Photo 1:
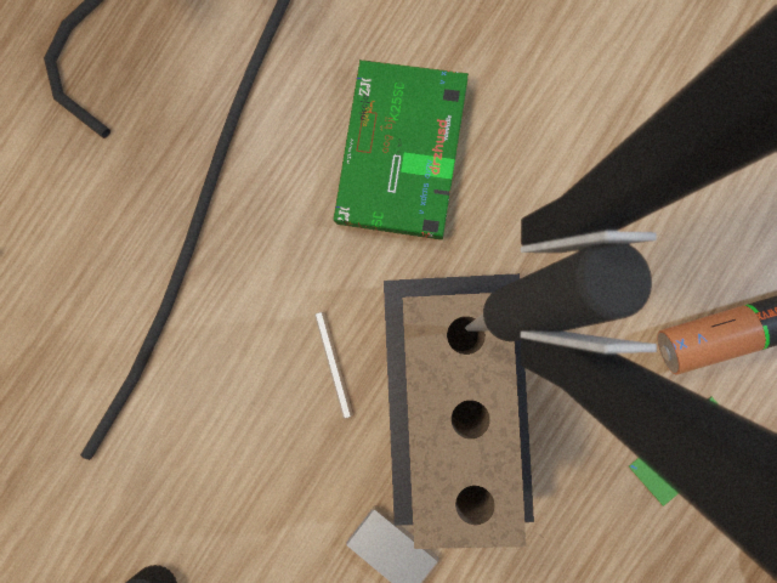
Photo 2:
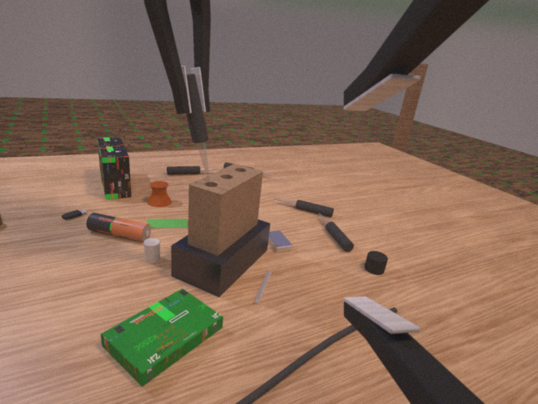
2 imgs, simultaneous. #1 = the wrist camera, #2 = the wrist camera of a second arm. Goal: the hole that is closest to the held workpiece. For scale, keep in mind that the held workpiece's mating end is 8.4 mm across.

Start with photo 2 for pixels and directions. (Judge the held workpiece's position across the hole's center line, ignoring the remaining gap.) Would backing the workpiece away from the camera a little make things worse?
No
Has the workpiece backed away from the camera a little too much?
No
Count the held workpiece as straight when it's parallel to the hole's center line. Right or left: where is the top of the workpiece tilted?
left
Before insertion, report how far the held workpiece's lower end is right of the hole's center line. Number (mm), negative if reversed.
-1.8
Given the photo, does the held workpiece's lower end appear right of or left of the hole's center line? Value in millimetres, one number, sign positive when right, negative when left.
-1.8
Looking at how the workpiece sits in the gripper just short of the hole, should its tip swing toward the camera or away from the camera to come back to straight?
Its tip should swing 4° away from the camera.
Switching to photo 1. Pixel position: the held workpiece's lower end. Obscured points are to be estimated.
(468, 328)
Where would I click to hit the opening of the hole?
(466, 335)
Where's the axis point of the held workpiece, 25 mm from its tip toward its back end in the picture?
(493, 319)
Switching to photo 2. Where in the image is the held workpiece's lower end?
(209, 181)
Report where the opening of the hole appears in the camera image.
(211, 184)
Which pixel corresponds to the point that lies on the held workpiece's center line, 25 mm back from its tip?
(203, 155)
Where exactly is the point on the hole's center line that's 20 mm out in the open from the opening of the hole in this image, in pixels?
(212, 163)
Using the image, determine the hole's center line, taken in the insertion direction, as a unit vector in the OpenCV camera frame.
[-0.11, 0.90, 0.41]
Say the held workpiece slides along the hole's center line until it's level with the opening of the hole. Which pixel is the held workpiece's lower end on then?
(209, 185)
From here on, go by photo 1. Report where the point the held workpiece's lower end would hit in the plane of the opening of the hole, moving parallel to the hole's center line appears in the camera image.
(467, 328)
